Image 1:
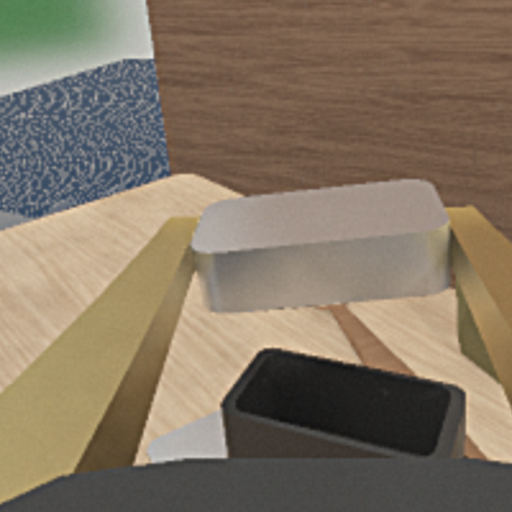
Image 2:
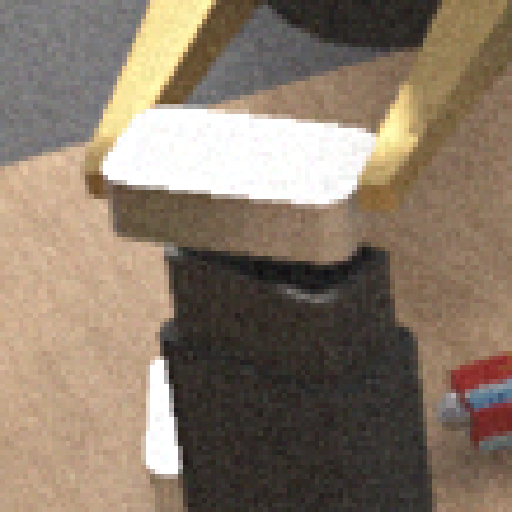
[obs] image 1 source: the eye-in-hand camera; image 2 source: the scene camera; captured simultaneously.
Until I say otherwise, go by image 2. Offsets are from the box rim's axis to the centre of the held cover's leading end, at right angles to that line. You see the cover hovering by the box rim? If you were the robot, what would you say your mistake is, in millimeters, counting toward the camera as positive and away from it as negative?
+17.1 mm
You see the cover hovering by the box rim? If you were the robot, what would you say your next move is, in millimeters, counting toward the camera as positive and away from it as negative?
-17.1 mm
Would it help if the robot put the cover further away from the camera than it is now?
Yes
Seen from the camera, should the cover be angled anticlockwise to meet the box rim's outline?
No
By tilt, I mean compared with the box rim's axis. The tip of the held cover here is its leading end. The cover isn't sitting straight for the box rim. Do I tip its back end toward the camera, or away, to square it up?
Away
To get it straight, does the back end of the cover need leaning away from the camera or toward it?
Away from the camera
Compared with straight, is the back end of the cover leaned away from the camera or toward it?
Toward the camera
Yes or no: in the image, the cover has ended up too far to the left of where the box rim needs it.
Yes
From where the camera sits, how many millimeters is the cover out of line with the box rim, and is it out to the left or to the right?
4.8 mm, to the left
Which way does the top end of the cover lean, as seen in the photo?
Right
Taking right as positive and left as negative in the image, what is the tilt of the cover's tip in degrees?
-3°
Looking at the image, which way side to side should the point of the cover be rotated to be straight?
Right
